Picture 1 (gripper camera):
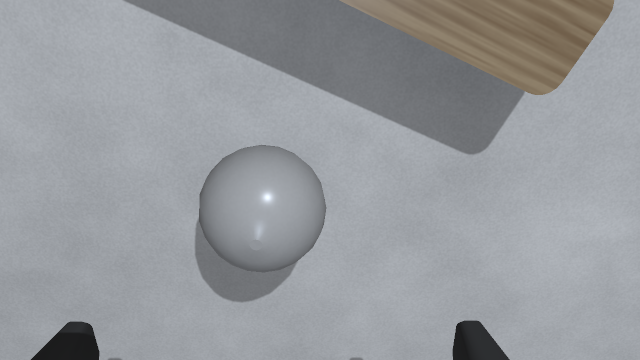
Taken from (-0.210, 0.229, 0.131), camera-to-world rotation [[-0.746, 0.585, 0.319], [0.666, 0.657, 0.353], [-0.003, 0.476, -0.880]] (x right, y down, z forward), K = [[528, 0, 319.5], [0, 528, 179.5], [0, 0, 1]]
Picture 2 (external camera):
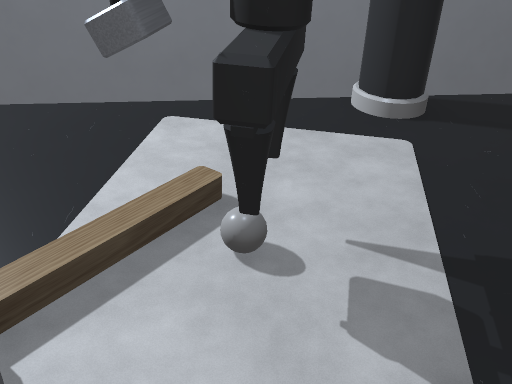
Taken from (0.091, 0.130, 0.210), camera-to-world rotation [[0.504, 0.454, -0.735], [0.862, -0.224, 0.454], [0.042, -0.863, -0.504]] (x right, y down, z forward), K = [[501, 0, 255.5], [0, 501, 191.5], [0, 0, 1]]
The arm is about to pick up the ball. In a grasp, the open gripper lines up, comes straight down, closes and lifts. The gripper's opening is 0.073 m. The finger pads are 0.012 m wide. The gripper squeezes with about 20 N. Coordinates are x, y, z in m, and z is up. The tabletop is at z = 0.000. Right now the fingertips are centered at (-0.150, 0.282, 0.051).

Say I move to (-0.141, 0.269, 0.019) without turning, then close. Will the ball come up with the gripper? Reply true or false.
true

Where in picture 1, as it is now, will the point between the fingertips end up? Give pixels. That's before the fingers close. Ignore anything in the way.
(224, 231)

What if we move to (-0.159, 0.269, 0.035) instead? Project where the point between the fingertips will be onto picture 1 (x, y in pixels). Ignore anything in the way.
(267, 228)

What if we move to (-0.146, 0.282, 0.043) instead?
(266, 318)

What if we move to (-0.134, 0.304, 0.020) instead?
(297, 326)

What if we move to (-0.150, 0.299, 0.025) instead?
(328, 300)
